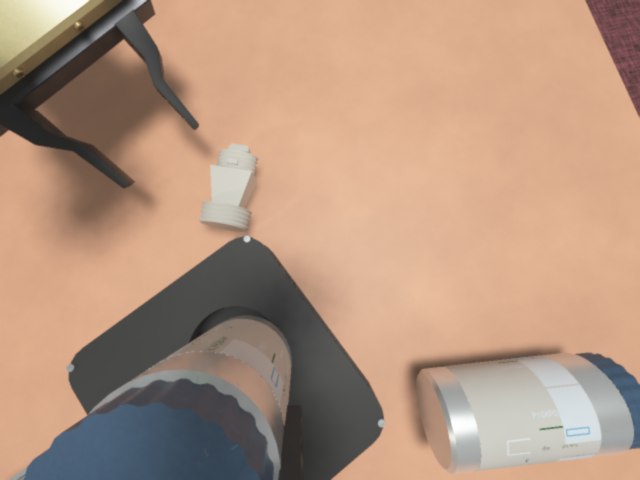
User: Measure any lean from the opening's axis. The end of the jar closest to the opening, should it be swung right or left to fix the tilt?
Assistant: It should be swung right.
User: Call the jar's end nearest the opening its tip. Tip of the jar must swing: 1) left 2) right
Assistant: 2
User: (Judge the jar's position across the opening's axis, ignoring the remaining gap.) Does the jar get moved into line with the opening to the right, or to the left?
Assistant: left
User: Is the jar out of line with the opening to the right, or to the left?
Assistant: right
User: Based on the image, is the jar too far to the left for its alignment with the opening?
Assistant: No
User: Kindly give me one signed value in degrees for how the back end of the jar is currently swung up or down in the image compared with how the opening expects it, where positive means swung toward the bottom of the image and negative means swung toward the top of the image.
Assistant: +2.1°
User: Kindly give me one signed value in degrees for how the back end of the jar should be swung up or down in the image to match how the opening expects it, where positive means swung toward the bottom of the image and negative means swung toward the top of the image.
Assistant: -2.1°
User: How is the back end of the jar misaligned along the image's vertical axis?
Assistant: Tilted down
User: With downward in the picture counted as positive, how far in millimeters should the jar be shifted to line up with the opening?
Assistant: -2 mm
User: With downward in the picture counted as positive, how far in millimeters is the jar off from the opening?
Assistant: +2 mm
